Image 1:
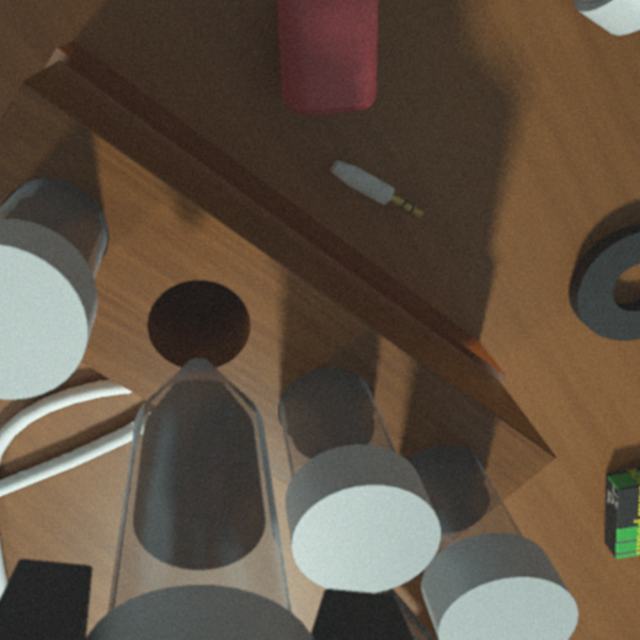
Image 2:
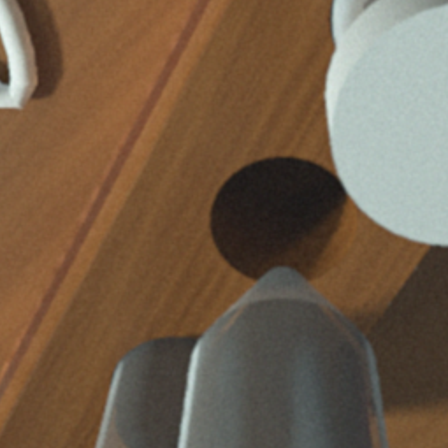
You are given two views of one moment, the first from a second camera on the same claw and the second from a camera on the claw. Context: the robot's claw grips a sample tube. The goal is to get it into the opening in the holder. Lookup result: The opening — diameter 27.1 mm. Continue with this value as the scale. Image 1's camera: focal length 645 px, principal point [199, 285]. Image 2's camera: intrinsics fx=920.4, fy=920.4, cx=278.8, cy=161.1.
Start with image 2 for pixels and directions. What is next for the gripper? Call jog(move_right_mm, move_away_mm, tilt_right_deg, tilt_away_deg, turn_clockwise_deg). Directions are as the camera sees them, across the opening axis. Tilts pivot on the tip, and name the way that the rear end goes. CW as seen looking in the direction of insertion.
jog(0.2, 0.0, 0, 0, 0)

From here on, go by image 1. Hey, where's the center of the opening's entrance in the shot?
[198, 326]

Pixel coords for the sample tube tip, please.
[198, 369]

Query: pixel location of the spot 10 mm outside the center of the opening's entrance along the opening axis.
[198, 346]

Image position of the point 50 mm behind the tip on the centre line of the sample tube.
[199, 538]

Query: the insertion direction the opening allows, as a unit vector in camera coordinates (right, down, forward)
[0.00, -0.43, 0.90]

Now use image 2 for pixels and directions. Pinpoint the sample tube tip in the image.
[282, 284]

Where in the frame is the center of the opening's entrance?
[283, 223]

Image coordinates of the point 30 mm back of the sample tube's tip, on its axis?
[283, 407]

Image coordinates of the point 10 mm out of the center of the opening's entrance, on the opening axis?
[283, 251]

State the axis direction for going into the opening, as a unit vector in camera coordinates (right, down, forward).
[0.00, -0.43, 0.90]

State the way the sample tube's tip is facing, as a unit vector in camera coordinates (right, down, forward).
[0.00, -0.43, 0.90]

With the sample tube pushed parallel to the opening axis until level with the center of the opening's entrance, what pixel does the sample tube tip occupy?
[282, 223]

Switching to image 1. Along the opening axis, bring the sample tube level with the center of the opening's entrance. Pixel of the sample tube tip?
[198, 327]

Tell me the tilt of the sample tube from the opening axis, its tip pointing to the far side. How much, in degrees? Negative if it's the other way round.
0
